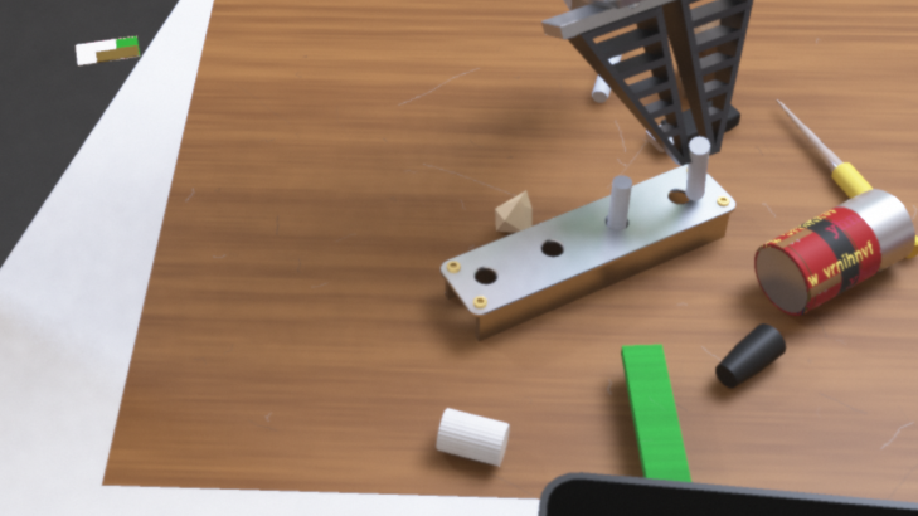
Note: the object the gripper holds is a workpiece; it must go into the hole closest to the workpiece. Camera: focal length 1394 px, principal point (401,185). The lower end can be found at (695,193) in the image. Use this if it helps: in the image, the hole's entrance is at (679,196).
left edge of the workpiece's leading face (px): (686,191)
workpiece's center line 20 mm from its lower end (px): (697,172)
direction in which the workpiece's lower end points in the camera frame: [0.14, 0.46, 0.88]
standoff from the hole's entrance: 3 mm
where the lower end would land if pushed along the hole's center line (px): (694,197)
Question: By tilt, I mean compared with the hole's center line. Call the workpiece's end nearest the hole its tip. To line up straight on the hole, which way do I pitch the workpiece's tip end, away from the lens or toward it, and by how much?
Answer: Toward the lens, 19°
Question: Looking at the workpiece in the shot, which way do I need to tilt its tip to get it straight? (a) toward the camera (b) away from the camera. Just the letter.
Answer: a
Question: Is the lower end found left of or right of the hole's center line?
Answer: right
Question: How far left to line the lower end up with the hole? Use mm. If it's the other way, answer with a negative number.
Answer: 7
